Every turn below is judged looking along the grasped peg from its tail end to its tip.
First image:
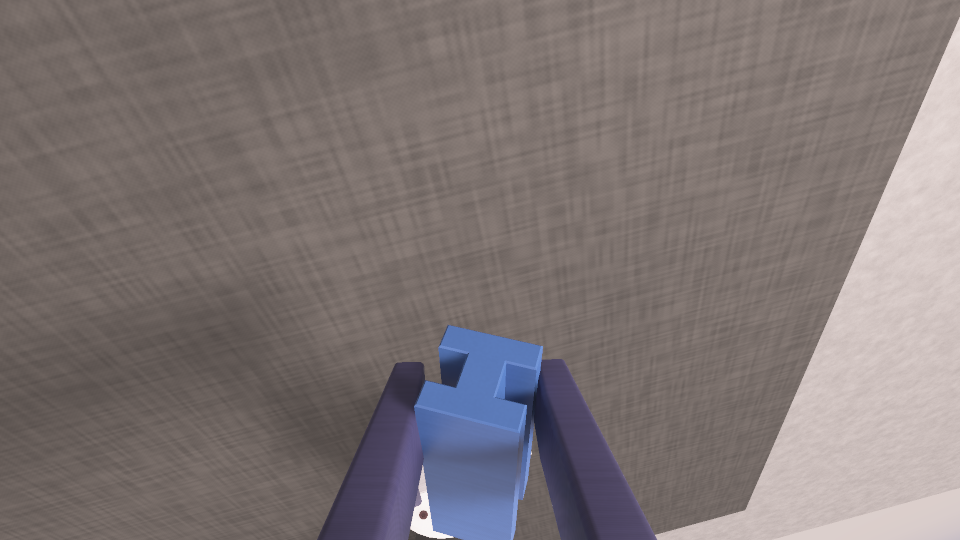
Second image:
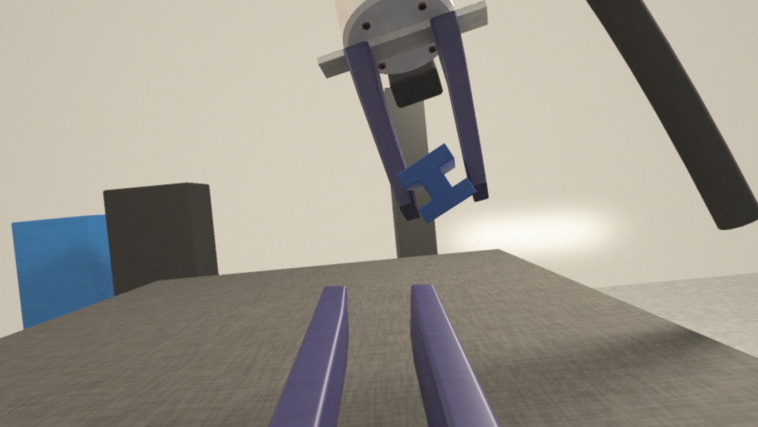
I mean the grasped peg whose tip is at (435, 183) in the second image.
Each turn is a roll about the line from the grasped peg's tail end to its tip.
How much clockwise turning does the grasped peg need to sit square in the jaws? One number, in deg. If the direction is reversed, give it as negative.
-17
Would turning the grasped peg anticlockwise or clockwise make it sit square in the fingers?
Anticlockwise
